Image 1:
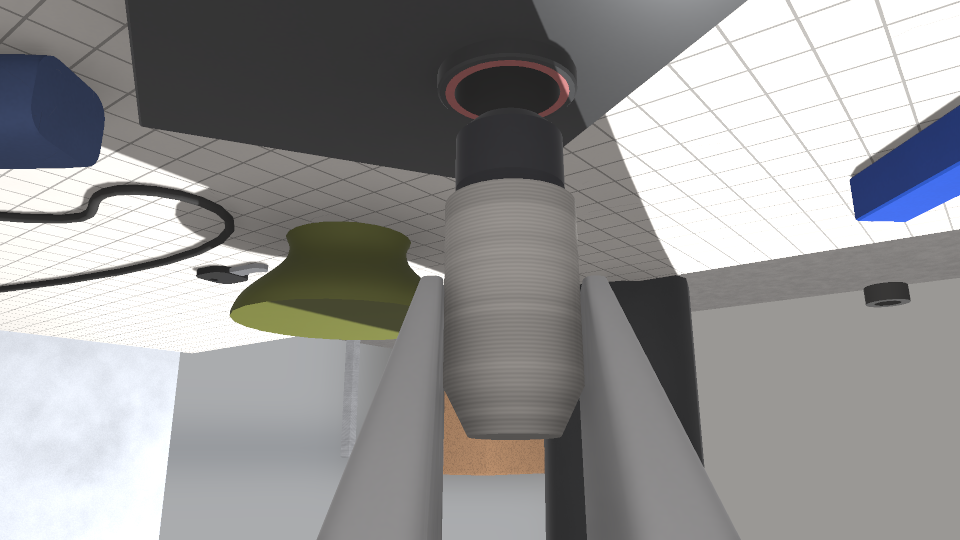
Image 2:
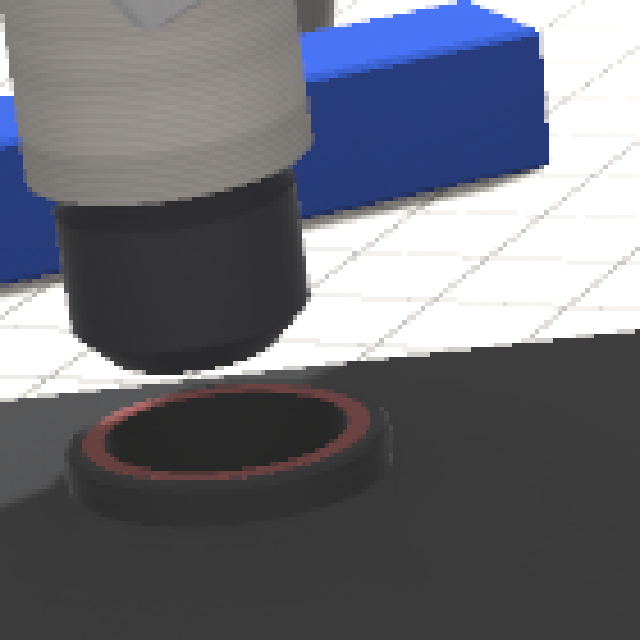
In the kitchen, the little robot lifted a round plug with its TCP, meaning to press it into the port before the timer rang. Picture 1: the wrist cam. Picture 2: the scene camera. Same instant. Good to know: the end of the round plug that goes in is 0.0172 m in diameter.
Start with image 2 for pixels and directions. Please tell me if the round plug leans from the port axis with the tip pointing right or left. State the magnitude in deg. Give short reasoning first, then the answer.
Tip at [194, 345]
20 mm back along its center line: [157, 77]
If it were straight, that would be at [169, 74]
The difference has a component of 12.1 px left
At about 14.3 px/mm, that's 12.1 / 14.3 = 0.8 mm
Its tail end leans asin(0.8 / 20) = 2° that way, so its tip points right
=> 2 deg right
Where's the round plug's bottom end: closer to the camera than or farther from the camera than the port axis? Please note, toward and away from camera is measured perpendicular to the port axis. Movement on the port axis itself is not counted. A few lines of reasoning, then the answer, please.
Image 2: tip at [194, 345], port at [226, 431]
Image 1: tip at [508, 127], port at [507, 94]
Let g be the gap along the axis, d the offset away from image 2's camera, and s the offset to the right in image 2
s ≈ -1.6 mm
In image 2 it looks 6.4 mm out along the axis: 0.95 g + 0.32 d = 6.4
In image 1 it looks 0.2 mm across the axis (right is positive): 0.89 d - 0.46 s = 0.2
Solving: g = 6.9 mm, d = -0.6 mm
=> Closer
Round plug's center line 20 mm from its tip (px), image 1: [510, 242]
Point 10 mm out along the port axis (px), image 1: [507, 149]
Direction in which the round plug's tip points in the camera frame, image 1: [0.00, -0.95, 0.30]
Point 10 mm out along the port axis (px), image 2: [213, 299]
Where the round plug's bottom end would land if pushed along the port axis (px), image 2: [203, 436]
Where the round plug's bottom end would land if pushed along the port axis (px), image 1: [508, 89]
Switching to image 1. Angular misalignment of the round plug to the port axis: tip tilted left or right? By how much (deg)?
0 deg
